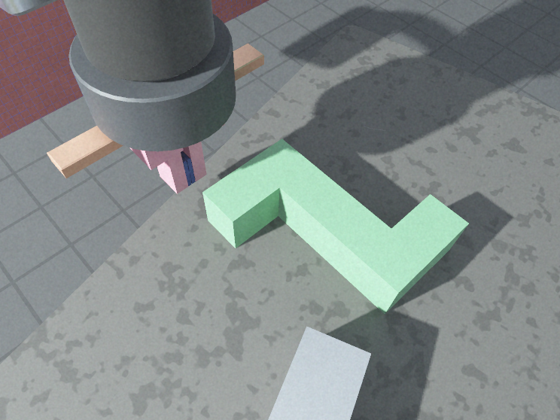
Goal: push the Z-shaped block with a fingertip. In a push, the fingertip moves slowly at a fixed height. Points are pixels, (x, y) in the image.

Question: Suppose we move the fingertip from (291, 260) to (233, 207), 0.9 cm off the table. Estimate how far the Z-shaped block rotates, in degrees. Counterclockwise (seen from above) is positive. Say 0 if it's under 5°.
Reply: -9
